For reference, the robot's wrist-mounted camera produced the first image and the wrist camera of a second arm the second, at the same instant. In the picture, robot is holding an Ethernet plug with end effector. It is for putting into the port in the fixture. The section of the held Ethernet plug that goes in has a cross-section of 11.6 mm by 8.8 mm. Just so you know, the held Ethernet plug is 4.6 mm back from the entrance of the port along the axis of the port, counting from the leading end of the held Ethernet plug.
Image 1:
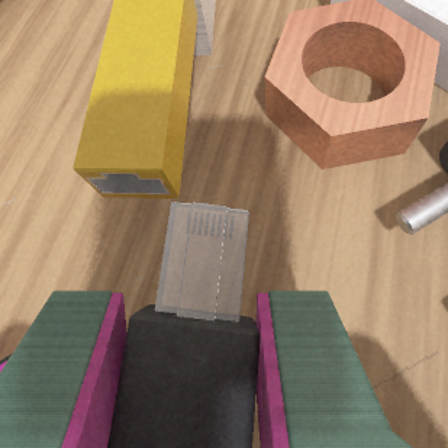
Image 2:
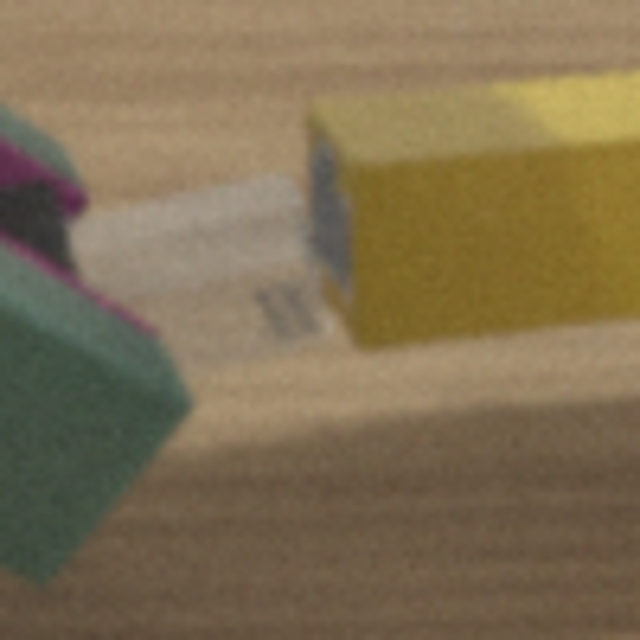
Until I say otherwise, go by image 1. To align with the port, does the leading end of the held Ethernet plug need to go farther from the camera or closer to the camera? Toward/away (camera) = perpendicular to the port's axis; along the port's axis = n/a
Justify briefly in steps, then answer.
Image 1: tip at (211, 208), port at (129, 186)
Image 2: tip at (311, 259), port at (329, 225)
Let g be the gap along the axis, d the offset away from image 1's camera, and s the offset to the right in image 1
s ≈ 13.6 mm
In image 1 it looks 1.8 mm out along the axis: 0.95 g + 0.31 d - 0.03 s = 1.8
In image 2 it looks 2.1 mm across the axis (down is positive): 0.82 d + 0.58 s = 2.1
Solving: g = 4.6 mm, d = -7.1 mm
=> Farther
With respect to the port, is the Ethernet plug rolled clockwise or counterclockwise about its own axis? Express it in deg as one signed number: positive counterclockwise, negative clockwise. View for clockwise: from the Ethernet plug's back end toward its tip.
-6
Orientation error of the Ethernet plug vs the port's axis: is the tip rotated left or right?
Right
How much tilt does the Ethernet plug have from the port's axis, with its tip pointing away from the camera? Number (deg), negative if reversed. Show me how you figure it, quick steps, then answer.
If it were straight, the Ethernet plug would be seen about 74° from end-on
It's seen about 84° from end-on
Its back end leans 84 - 74 = 10° farther from the camera, so its tip points closer to the camera
=> -10
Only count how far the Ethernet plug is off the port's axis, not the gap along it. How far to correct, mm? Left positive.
13.6 mm
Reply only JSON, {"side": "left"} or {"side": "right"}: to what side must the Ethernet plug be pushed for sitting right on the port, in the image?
{"side": "left"}
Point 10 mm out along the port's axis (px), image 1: (119, 246)
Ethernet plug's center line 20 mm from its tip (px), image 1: (193, 355)
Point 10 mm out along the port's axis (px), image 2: (190, 239)
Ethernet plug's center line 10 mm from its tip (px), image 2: (161, 295)
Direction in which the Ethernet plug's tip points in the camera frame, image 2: [0.95, -0.24, 0.18]
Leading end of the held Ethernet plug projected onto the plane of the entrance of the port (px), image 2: (379, 252)
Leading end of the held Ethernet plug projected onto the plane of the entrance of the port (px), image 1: (212, 179)
